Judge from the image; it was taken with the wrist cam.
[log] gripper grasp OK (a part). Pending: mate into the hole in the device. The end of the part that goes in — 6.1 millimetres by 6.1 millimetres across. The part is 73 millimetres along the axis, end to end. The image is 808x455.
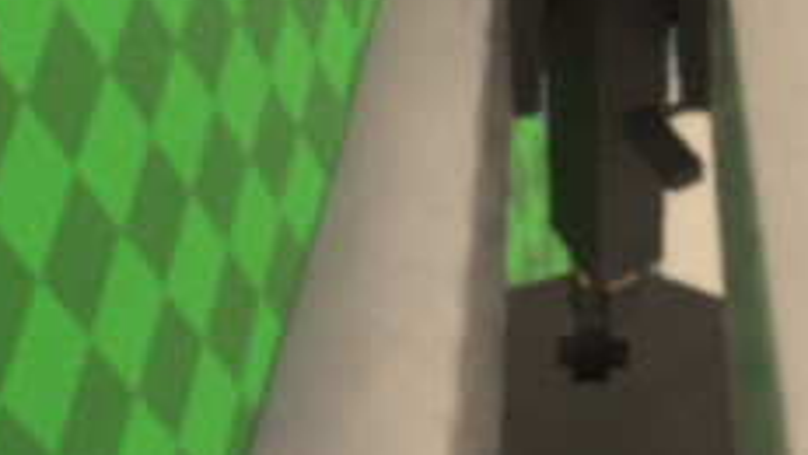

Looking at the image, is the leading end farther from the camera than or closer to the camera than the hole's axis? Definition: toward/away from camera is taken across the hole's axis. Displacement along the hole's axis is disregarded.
Closer

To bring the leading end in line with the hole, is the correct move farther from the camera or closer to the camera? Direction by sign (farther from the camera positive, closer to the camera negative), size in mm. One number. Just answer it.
+1.1

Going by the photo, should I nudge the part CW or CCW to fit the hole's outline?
Nudge it 34° CW.

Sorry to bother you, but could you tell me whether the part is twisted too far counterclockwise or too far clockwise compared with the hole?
Counterclockwise

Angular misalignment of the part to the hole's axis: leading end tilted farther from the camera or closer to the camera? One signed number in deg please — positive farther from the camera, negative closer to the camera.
0

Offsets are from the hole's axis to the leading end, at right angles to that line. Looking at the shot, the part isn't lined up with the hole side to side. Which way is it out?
Right

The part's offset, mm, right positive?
1.3 mm

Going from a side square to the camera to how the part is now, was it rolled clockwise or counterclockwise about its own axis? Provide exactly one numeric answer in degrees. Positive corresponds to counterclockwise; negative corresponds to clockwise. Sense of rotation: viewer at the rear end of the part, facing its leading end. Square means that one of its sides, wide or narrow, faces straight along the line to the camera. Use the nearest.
+30

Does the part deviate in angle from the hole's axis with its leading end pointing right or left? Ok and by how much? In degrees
Left, 1°

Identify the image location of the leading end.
(604, 304)

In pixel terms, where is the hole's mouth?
(591, 353)

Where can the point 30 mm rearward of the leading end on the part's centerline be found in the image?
(606, 54)

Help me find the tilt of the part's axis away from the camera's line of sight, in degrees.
41°

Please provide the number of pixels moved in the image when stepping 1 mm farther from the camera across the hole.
8.6

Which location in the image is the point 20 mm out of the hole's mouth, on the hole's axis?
(589, 200)

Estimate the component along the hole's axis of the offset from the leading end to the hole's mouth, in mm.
7.8 mm

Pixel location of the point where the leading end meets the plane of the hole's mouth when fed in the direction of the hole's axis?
(605, 361)
